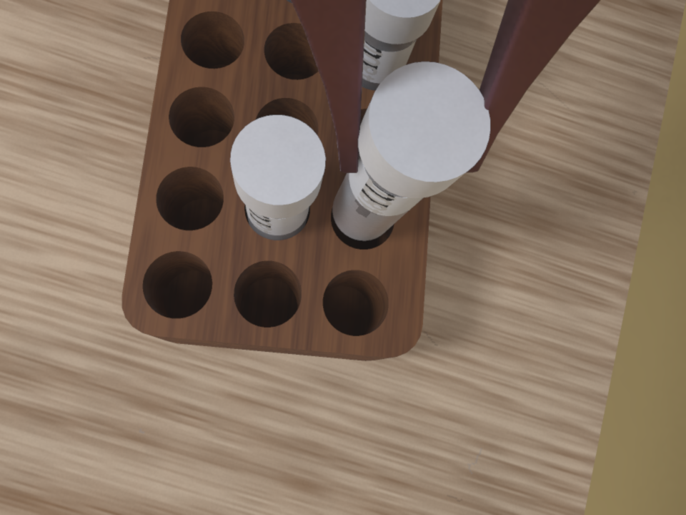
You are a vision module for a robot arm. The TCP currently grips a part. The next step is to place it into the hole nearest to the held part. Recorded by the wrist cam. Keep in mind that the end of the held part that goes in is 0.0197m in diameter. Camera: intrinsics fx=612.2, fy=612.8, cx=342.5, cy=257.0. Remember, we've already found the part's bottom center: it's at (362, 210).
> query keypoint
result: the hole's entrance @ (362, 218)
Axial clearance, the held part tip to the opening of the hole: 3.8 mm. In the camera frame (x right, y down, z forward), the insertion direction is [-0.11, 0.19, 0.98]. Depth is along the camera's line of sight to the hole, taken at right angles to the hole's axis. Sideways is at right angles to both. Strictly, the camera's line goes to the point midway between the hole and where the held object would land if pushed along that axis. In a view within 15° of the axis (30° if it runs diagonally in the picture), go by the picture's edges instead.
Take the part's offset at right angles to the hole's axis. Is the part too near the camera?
No
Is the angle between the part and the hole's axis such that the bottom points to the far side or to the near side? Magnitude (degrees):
Far side, 2.5°
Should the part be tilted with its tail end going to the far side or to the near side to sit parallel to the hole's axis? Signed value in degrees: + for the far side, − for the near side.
2.5
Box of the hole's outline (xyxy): [330, 187, 394, 249]
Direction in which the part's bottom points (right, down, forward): [-0.12, 0.13, 0.98]
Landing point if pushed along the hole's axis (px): (361, 213)
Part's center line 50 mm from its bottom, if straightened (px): (391, 156)
